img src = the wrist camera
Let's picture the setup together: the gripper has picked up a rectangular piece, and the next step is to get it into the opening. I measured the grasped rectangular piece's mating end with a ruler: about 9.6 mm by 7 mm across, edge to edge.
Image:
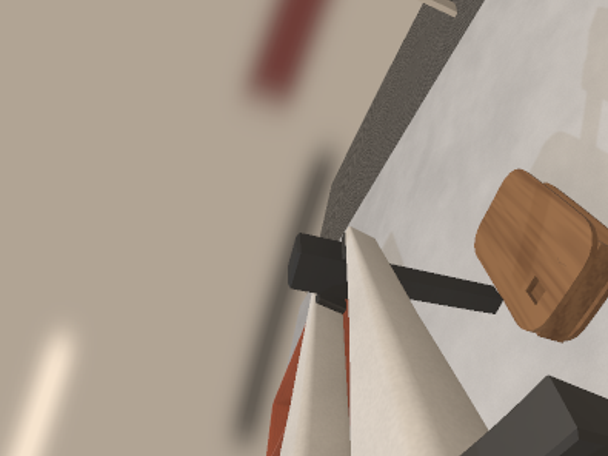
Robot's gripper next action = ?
Swing the rectangular piece's rear end 5° toward the top of the picture and 3° to the far side, pivoting on its tip. Move the rectangular piece 8.5 mm toward the top of the picture and 11.7 mm to the near side. Then guide it straight in.
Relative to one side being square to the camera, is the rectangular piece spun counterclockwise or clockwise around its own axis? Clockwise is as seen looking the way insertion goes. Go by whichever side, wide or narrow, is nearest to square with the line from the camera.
Clockwise
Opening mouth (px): (535, 290)
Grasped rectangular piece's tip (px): (495, 300)
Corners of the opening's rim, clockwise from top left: (535, 275), (546, 290), (535, 305), (525, 290)
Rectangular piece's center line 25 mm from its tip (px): (441, 289)
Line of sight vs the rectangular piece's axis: 53°
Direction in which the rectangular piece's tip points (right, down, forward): [0.95, 0.21, 0.24]
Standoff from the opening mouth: 8.7 mm
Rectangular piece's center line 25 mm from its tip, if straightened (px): (441, 282)
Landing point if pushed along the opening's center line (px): (511, 305)
